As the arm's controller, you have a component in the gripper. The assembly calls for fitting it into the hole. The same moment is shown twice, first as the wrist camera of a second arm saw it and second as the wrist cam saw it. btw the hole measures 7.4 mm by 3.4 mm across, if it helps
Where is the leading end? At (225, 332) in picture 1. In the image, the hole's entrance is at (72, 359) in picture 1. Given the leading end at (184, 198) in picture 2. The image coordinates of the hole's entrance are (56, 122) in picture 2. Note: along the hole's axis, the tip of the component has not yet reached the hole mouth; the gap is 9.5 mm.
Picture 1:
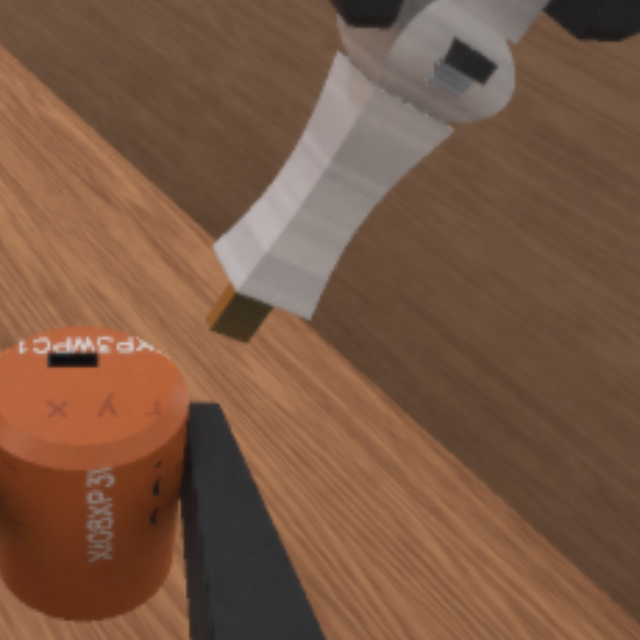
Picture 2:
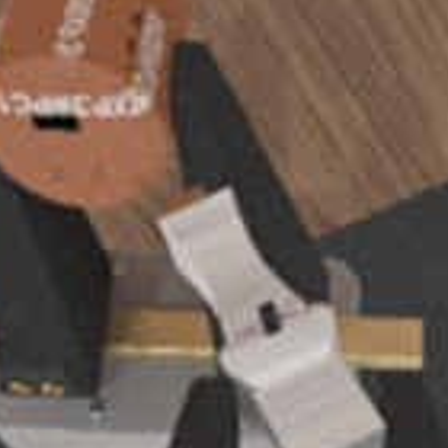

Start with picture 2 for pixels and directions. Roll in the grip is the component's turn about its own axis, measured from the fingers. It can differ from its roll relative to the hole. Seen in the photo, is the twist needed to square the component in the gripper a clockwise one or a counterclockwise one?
It's a clockwise twist.

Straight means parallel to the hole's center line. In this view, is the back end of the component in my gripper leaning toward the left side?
No

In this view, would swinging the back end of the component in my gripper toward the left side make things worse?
No

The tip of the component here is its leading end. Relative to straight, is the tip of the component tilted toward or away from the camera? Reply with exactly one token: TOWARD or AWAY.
AWAY

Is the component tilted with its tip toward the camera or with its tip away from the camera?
It's tilted 15° with its tip away from the camera.

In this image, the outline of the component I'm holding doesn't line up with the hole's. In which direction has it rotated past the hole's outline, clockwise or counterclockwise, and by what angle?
Counterclockwise, 9°.

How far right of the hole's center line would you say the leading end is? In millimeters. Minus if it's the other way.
+22.4

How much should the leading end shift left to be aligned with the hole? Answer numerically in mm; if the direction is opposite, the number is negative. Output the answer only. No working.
+22.4
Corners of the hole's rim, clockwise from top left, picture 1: (48, 353), (96, 352), (97, 366), (48, 367)
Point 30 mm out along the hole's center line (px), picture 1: (68, 173)
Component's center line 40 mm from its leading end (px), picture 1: (418, 56)
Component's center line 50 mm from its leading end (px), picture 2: (313, 412)
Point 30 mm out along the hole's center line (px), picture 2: (20, 262)
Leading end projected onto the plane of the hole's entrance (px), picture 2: (191, 157)
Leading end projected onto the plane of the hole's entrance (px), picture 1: (218, 384)

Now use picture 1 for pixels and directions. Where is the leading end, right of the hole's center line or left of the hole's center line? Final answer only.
Right

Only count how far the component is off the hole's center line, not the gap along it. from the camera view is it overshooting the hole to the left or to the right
to the right
